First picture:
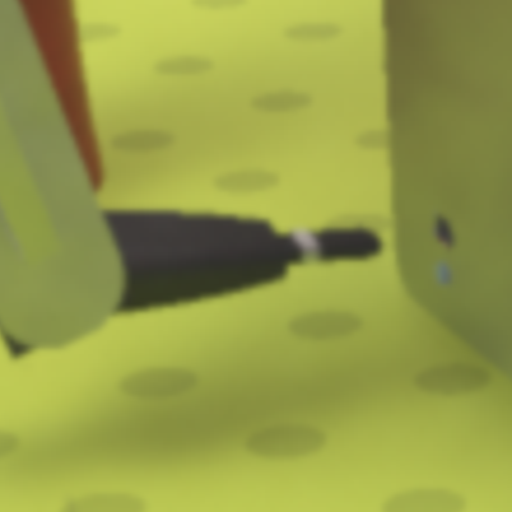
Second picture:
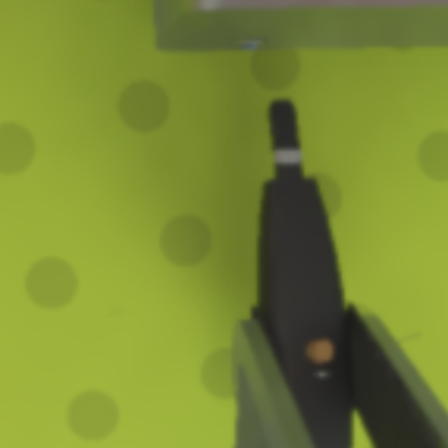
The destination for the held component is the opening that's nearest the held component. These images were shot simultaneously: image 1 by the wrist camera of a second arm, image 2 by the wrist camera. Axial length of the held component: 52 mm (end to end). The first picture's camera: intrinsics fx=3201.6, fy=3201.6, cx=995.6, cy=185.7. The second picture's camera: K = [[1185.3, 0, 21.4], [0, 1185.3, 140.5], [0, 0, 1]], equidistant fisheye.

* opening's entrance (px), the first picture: [443, 230]
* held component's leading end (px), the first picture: [377, 242]
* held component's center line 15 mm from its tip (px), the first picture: [216, 253]
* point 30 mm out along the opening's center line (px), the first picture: [118, 294]
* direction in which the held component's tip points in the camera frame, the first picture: [0.80, -0.06, 0.60]
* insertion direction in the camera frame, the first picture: [0.84, -0.18, 0.52]
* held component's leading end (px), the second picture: [280, 100]
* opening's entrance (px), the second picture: [254, 41]
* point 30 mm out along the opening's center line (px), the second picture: [262, 286]
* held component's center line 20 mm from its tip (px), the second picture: [297, 265]
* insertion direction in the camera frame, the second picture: [-0.03, -1.00, 0.04]
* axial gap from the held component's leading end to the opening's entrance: 7.5 mm
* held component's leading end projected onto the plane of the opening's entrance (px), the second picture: [278, 39]
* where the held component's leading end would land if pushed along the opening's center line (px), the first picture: [455, 226]
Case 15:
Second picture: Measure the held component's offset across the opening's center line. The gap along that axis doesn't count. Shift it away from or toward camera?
Away
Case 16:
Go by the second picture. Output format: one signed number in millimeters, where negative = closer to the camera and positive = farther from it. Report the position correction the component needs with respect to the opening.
0.8
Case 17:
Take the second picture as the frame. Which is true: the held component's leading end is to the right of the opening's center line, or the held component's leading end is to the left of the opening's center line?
right
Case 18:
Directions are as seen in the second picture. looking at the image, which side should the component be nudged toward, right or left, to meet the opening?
left
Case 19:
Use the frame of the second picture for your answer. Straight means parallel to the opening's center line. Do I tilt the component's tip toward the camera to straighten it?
Yes.
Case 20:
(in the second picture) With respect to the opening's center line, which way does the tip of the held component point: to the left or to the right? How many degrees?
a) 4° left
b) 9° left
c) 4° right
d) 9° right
a
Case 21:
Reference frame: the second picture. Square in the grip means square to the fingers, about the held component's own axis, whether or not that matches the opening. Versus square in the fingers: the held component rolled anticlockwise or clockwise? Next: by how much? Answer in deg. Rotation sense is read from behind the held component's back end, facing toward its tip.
Can't tell exactly from this view: probably between 24° clockwise and 5° anticlockwise. I'd look again from closer, or from another side.
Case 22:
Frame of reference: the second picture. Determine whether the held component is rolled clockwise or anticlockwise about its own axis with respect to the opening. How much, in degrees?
Unclear from this view: somewhere between 28° clockwise and 1° anticlockwise. A closer look or another angle would help.
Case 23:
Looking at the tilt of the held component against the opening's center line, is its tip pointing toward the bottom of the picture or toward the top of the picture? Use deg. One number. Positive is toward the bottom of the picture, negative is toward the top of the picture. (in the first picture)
6
